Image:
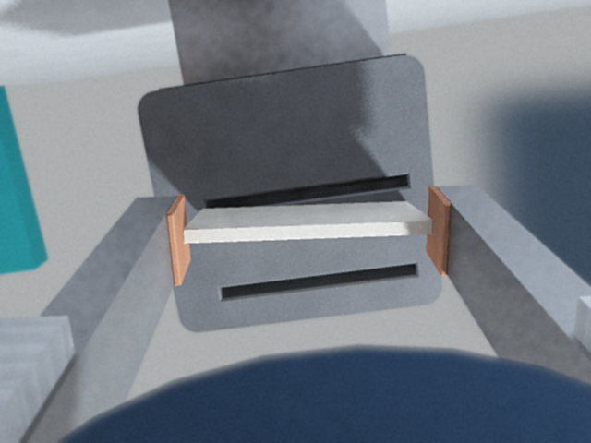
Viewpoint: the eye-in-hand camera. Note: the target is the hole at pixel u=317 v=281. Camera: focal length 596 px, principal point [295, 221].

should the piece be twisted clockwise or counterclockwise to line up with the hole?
counterclockwise
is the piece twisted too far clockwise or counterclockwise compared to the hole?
clockwise
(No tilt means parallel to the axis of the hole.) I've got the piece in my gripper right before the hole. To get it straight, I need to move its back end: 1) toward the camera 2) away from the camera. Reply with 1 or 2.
2
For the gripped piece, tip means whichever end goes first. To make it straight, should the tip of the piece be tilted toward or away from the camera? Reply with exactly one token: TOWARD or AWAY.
TOWARD
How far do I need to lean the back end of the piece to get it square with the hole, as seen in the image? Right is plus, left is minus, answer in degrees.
-1.7°
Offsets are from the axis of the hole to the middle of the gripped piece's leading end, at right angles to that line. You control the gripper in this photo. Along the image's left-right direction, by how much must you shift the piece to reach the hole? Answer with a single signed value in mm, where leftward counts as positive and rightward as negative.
-3.5 mm
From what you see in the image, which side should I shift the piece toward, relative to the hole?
The right
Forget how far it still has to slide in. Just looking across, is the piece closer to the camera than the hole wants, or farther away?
closer
